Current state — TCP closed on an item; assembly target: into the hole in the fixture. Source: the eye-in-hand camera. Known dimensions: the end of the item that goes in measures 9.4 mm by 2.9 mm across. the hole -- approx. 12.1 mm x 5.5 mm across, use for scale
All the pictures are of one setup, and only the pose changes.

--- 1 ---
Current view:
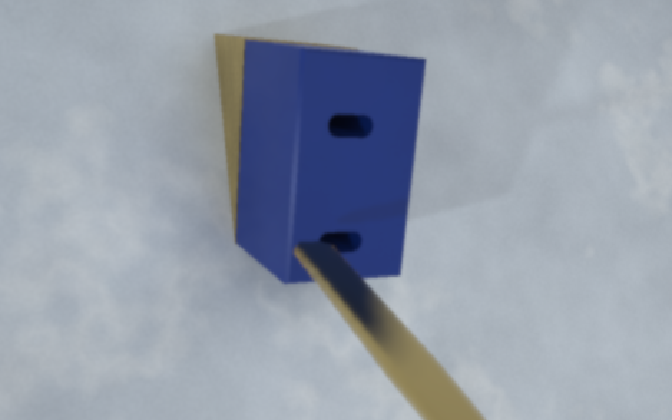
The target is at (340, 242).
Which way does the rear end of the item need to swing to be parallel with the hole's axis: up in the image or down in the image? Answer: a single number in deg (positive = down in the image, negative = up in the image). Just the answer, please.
-2

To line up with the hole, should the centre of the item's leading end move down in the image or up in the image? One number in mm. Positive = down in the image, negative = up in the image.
+4

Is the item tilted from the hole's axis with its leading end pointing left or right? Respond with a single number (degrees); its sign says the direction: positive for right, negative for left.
+8

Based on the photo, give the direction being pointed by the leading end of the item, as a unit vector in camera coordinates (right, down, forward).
[-0.33, -0.36, 0.87]

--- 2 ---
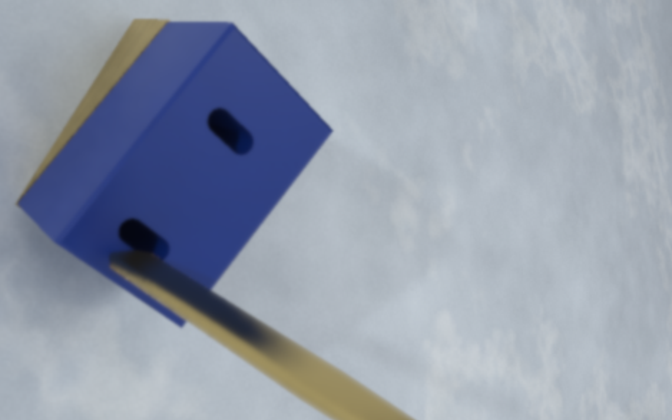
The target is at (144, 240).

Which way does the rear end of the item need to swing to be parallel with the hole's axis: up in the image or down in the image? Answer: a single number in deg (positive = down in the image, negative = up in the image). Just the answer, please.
-5

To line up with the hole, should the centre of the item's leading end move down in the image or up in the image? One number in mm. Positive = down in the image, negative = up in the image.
-2

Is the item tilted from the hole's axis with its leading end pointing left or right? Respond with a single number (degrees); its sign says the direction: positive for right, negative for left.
-10

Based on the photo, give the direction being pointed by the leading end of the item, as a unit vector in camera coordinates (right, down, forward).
[-0.68, -0.33, 0.65]

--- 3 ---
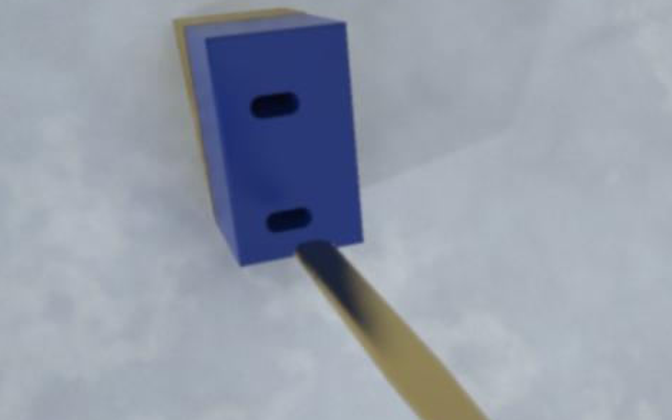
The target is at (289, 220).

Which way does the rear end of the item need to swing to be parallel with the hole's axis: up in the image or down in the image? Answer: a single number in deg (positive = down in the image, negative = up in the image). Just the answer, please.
0

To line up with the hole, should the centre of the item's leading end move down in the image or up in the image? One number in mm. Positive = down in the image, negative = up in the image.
0

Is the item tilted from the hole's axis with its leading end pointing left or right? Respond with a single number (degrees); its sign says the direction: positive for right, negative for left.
0

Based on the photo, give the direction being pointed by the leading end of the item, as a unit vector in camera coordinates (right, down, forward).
[-0.33, -0.36, 0.87]

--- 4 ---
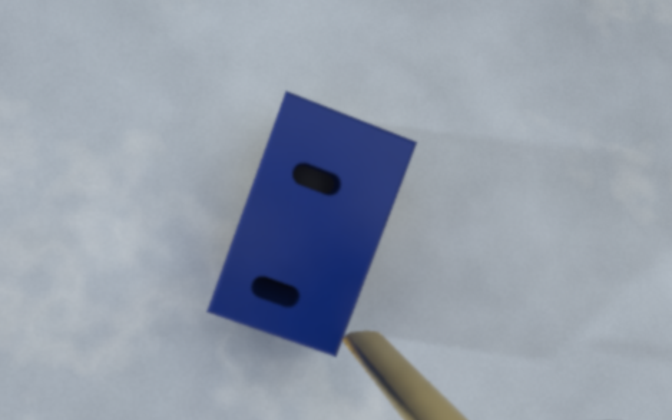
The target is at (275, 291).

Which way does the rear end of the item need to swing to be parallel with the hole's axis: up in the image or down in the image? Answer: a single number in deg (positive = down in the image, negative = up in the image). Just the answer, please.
-3

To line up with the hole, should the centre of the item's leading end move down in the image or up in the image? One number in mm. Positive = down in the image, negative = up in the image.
-10

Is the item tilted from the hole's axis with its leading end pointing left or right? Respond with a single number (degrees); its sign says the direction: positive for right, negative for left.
-8

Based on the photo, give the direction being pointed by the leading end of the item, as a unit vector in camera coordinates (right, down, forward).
[-0.22, -0.17, 0.96]

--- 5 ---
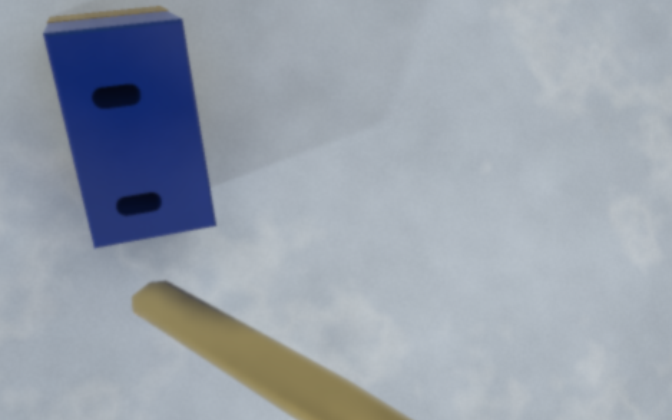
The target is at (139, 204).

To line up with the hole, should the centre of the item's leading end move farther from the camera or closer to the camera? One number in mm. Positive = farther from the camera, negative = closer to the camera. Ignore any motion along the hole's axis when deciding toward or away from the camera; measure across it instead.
-3

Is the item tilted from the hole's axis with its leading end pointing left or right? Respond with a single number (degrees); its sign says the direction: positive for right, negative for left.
-22

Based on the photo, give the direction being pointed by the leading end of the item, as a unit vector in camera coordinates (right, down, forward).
[-0.66, -0.26, 0.71]

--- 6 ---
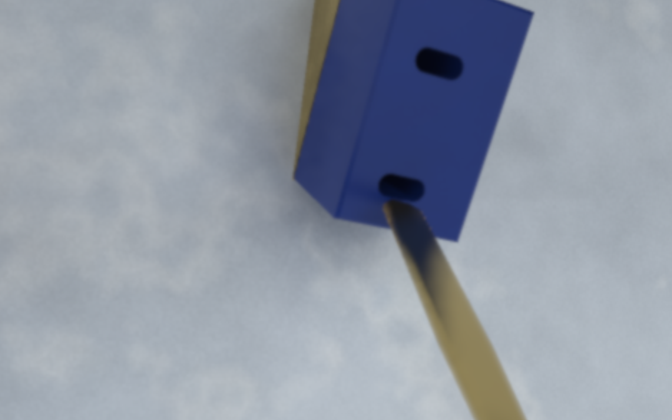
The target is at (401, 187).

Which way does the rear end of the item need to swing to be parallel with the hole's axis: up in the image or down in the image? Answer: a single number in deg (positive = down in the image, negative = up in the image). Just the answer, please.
-4

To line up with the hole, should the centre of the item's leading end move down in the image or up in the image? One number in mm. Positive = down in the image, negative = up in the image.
-3

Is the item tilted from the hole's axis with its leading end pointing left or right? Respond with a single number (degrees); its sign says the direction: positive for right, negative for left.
+12

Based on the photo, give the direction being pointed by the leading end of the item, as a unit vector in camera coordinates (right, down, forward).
[-0.12, -0.45, 0.88]

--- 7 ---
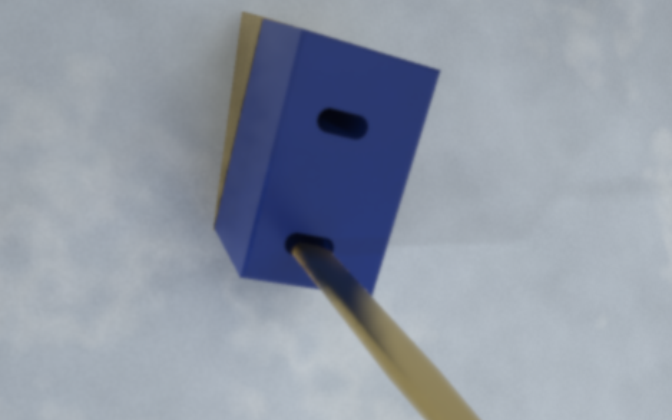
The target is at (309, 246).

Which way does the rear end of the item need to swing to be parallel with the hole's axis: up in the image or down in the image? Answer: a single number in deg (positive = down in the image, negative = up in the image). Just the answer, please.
0

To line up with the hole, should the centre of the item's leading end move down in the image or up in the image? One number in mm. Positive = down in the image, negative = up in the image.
0

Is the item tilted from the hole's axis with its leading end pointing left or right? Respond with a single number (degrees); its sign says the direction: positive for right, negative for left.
0

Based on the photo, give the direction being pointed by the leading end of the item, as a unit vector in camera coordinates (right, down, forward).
[-0.33, -0.35, 0.87]

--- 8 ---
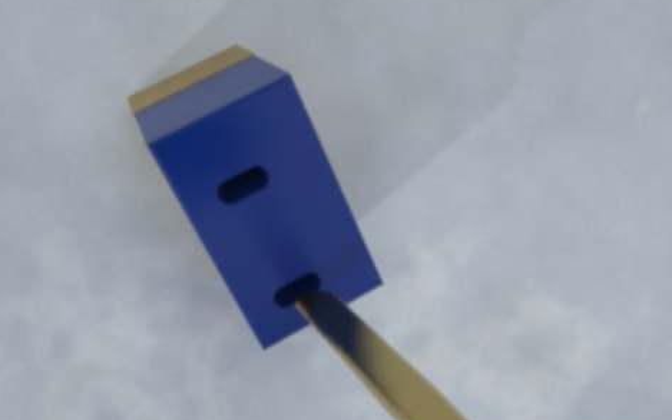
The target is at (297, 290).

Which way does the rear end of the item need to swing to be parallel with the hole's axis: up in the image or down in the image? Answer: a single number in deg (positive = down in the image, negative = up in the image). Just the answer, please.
+6

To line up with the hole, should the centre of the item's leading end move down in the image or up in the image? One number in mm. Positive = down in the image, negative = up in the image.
-1

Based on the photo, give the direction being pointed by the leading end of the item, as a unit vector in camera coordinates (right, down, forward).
[-0.33, -0.25, 0.91]
